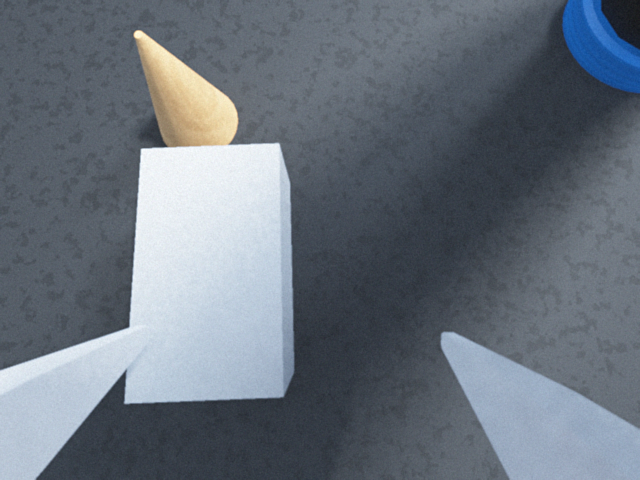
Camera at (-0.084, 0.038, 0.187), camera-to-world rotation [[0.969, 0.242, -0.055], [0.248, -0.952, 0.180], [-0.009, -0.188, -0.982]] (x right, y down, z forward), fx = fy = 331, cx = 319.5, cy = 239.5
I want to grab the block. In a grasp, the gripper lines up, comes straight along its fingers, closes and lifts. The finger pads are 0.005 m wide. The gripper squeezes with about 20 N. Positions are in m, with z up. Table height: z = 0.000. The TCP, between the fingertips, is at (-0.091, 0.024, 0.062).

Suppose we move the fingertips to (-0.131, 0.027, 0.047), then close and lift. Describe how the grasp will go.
It's held firmly, and lifts cleanly.

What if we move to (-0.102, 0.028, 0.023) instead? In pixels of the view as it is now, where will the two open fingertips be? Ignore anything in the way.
(171, 311) and (389, 315)
